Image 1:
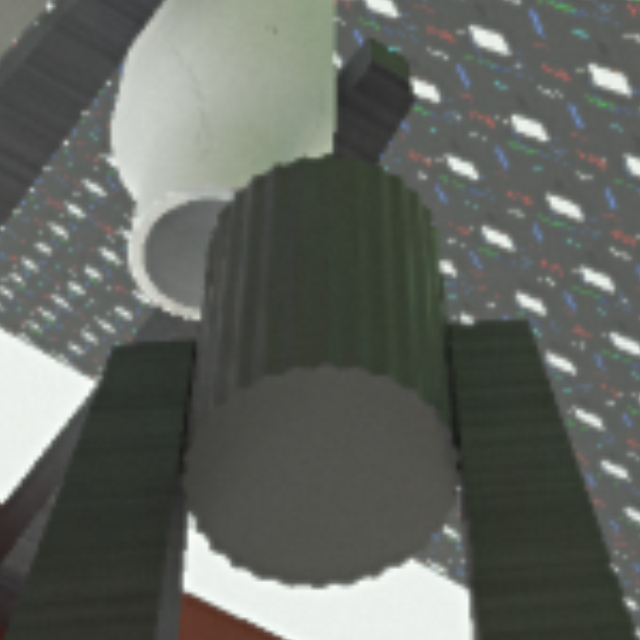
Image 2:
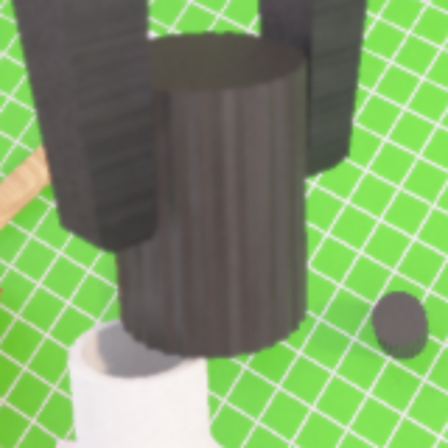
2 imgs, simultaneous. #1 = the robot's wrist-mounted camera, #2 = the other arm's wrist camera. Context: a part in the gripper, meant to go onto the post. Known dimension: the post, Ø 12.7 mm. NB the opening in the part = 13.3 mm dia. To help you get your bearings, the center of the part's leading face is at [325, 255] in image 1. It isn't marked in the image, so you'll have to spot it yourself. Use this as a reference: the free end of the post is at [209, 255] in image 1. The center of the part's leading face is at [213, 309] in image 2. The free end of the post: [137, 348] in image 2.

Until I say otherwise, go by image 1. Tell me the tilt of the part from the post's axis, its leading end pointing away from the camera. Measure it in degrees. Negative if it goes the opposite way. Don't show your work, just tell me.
0.0

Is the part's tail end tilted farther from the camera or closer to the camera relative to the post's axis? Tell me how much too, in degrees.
0.0°

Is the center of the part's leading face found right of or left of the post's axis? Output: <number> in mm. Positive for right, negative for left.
9

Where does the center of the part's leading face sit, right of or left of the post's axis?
right
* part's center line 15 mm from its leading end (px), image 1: [323, 377]
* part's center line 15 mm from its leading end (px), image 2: [207, 167]
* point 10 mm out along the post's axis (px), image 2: [130, 251]
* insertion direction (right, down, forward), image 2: [0.02, 0.92, 0.38]
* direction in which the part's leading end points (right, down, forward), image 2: [0.02, 0.92, 0.38]
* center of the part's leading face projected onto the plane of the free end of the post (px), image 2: [213, 314]
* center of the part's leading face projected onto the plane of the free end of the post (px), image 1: [325, 250]
